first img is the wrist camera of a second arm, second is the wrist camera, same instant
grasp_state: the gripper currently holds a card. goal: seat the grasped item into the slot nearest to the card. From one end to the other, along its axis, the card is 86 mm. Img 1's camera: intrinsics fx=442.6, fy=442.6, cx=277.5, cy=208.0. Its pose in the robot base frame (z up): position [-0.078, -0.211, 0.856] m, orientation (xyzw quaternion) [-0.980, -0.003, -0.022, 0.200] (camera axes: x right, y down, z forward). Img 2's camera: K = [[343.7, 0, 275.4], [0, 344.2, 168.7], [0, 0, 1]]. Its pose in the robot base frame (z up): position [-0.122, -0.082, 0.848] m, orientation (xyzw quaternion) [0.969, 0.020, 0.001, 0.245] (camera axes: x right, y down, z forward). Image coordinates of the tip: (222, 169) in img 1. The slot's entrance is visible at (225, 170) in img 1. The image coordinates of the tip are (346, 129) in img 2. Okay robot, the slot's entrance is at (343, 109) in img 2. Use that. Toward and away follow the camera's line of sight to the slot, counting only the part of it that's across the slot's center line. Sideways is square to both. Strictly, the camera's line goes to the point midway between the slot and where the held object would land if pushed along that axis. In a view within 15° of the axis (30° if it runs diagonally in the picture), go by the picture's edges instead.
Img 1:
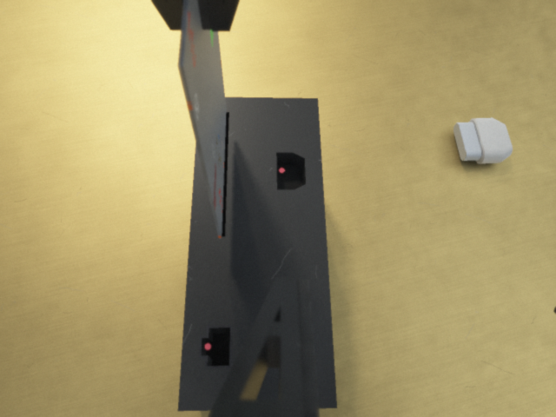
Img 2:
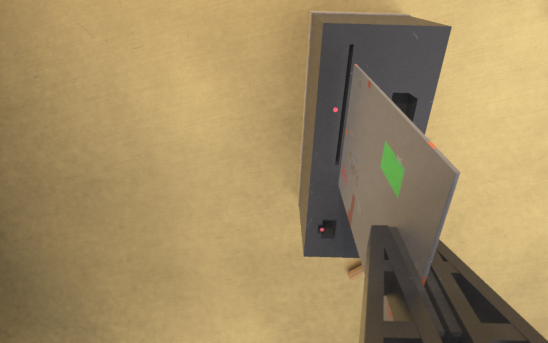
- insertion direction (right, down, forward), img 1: [-0.04, 0.39, 0.92]
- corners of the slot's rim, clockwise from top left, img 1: (225, 113), (229, 113), (225, 234), (220, 234)
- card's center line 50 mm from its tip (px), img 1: (209, 78)

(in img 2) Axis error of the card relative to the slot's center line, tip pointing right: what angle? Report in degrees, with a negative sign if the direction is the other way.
0
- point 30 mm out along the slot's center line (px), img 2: (357, 136)
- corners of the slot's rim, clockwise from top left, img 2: (349, 45), (353, 46), (338, 163), (335, 163)
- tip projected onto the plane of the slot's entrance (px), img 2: (342, 120)
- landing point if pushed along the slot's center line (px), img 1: (224, 182)
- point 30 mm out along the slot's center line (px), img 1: (219, 127)
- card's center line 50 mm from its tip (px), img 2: (376, 193)

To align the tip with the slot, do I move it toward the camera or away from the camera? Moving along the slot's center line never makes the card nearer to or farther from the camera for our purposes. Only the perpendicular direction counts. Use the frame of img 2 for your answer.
toward
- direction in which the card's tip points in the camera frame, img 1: [-0.04, 0.39, 0.92]

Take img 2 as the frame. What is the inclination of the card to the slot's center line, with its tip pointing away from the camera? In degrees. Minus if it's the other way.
0
